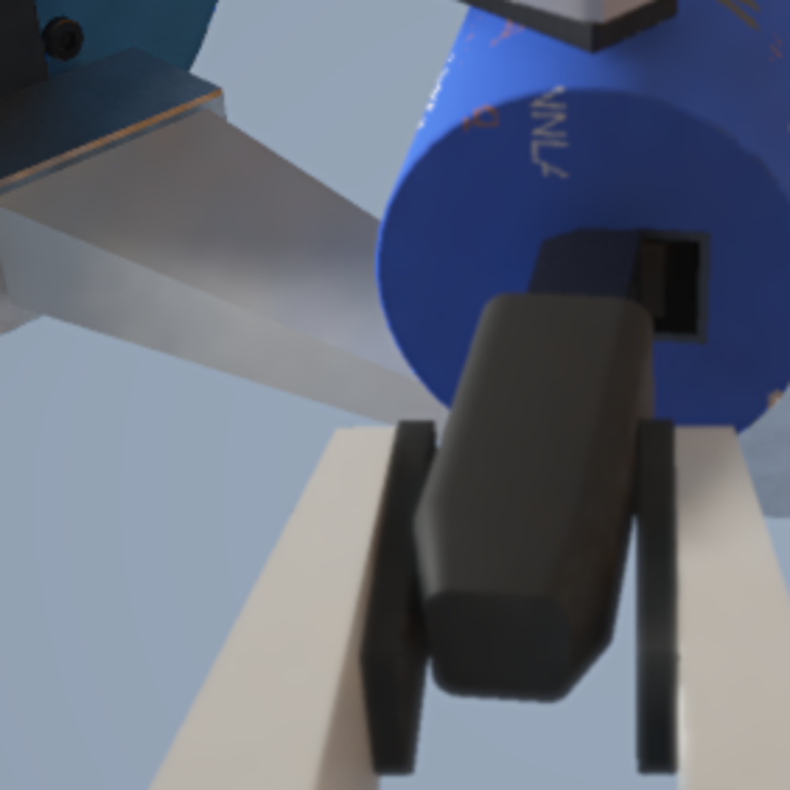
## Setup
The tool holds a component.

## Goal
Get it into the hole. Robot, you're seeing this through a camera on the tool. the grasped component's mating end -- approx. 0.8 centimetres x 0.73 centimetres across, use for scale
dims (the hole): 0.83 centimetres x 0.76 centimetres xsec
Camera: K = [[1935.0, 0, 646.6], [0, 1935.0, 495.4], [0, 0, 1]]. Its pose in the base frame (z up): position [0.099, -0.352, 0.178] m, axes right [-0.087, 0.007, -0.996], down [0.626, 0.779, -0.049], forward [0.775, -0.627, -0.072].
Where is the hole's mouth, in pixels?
x=648, y=285
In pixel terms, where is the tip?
x=592, y=273
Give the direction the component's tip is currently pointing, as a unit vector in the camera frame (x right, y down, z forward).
[0.11, -0.60, 0.79]
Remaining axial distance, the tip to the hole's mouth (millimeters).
1.7 mm
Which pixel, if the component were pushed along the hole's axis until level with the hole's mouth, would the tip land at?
x=595, y=262
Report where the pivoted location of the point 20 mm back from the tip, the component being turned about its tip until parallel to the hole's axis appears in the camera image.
x=556, y=430
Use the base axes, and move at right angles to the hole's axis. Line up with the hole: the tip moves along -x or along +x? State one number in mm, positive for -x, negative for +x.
-1.3
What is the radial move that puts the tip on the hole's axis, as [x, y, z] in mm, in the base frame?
[1.3, 0.8, -4.1]
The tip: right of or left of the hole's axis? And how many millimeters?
4.3 mm left
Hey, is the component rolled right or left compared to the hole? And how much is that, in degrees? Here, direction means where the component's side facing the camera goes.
0.9° left
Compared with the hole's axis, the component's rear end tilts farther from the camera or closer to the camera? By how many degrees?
0.0°
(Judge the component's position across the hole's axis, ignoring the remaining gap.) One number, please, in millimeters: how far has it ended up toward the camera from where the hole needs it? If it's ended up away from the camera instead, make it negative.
+1.0 mm
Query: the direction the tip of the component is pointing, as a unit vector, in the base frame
[0.22, -0.97, -0.13]
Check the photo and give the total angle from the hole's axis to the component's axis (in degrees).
0.5
